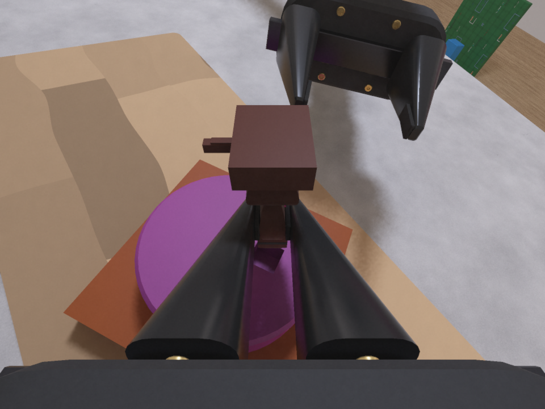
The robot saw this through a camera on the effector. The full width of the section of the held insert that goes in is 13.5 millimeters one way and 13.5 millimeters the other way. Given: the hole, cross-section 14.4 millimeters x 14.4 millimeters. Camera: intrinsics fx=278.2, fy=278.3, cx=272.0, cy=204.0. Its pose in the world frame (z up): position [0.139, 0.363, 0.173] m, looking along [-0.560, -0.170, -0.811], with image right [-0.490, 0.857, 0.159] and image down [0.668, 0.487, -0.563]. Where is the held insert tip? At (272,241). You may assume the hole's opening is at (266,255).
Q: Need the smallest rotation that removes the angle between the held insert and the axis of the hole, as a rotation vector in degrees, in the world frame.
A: [-9, -2, 0]

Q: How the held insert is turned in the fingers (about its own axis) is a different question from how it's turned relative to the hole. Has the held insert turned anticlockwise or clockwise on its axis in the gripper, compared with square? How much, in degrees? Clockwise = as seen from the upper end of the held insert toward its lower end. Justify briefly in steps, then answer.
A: Across its lower end, its midline runs from (264,241) to (280,241)
Square in the fingers, that would run from (264,241) to (280,241)
So it's rolled about 0°
=> 0°

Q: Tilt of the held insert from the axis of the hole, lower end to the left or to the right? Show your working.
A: Lower end at (272,241)
50 mm back along its center line: (272,170)
If it were straight, that would be at (295,176)
The difference has a component of 23.4 px to the left
At about 2.81 px/mm, that's 23.4 / 2.81 = 8.3 mm
Its upper end leans asin(8.3 / 50) = 10° that way, so its lower end points to the right
=> right

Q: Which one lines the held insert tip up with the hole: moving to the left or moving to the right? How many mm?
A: left, 0.6 mm

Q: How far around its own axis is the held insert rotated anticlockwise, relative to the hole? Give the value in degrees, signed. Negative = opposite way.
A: 24

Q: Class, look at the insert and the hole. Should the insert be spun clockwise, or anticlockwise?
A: clockwise

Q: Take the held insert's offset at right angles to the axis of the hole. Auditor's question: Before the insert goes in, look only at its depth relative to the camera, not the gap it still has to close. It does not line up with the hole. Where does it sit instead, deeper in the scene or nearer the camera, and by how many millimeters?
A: Deeper in the scene, 5.6 mm

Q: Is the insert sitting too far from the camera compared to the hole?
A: Yes

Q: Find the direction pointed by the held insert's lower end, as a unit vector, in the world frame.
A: [-0.04, 0.16, -0.99]

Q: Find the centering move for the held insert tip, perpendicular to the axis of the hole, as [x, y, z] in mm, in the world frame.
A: [5.6, 0.6, 0.0]
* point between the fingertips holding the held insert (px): (272,203)
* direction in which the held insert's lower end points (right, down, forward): [0.00, 0.61, 0.79]
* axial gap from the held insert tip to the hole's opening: 6.1 mm
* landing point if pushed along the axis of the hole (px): (270,246)
